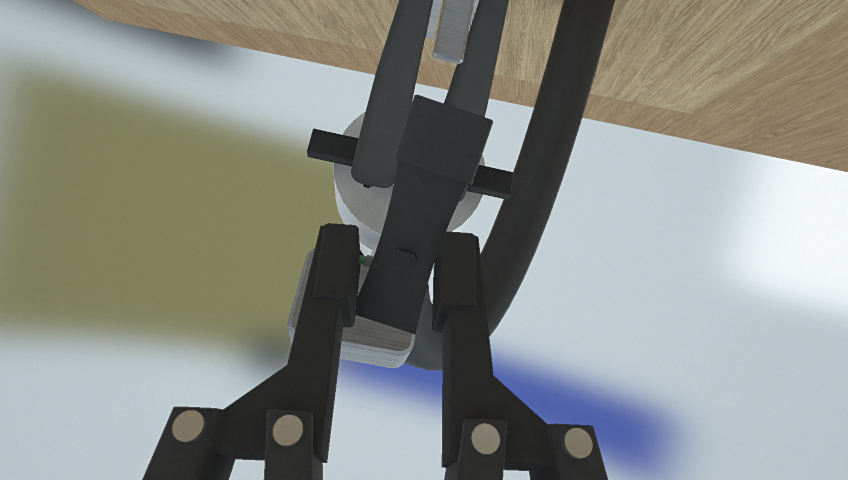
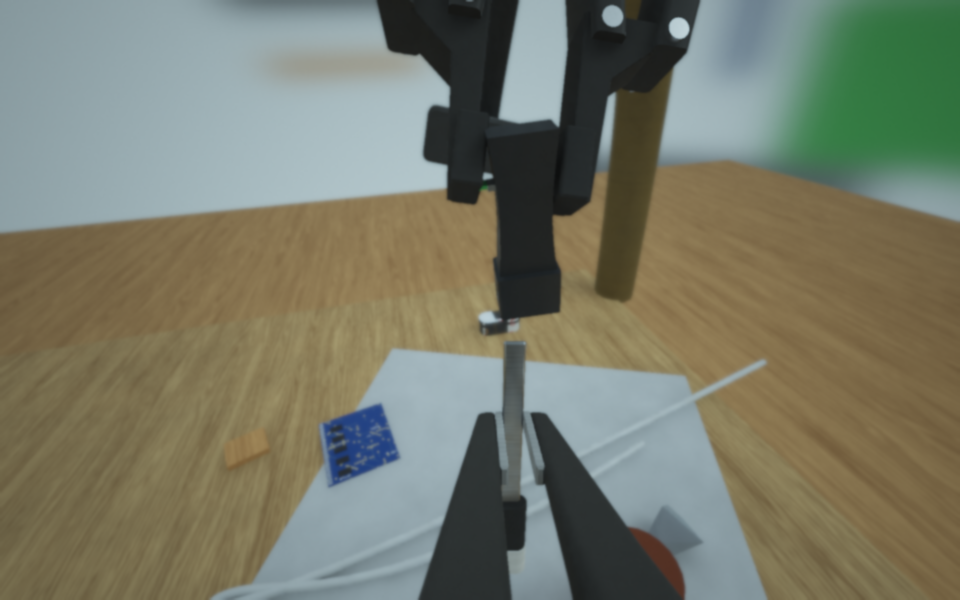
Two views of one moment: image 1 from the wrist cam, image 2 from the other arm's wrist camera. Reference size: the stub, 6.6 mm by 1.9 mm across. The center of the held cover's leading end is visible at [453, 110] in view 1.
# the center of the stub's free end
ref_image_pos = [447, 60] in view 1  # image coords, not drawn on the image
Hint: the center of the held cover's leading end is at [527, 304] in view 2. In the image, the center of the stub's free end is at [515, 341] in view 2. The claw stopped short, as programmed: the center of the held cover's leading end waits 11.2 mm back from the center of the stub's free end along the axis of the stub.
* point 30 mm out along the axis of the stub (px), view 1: [421, 194]
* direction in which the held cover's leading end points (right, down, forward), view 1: [0.31, -0.94, -0.15]
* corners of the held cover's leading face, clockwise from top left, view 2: [496, 295], [551, 287], [561, 313], [501, 321]
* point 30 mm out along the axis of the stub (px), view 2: [518, 237]
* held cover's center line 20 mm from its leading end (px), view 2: [524, 242]
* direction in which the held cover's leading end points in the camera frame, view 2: [0.10, 0.77, 0.62]
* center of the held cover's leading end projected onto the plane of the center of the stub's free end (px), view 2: [525, 340]
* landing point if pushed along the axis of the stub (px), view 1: [462, 61]

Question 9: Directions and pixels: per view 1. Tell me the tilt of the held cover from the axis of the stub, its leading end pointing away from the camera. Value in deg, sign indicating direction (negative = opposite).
-19

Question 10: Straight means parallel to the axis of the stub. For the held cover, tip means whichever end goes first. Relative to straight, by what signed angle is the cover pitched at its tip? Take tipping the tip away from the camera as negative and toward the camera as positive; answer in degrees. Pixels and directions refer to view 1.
+19°

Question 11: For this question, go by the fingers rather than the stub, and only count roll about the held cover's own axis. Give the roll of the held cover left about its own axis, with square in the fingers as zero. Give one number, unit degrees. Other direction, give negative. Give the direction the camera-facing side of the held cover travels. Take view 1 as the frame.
5

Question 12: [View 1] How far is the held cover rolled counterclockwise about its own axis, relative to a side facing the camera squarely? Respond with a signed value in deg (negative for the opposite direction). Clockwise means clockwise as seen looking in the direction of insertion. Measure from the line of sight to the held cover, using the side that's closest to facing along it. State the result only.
1

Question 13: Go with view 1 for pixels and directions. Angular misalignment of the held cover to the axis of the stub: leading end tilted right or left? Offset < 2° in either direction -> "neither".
right

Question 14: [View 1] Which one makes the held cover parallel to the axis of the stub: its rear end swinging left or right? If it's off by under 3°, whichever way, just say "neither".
right

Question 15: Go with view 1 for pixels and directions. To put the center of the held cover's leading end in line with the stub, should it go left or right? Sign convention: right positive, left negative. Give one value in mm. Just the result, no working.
-3

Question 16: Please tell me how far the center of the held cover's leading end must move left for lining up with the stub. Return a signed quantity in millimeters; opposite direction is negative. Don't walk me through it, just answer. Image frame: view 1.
3

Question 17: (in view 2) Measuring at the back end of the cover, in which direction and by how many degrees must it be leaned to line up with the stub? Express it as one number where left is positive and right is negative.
-4°

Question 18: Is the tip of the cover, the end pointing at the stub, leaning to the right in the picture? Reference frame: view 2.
Yes

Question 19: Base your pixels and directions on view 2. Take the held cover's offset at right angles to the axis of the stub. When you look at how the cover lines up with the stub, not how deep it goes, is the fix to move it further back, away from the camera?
No

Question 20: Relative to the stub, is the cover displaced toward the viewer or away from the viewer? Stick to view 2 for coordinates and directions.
Away from the viewer
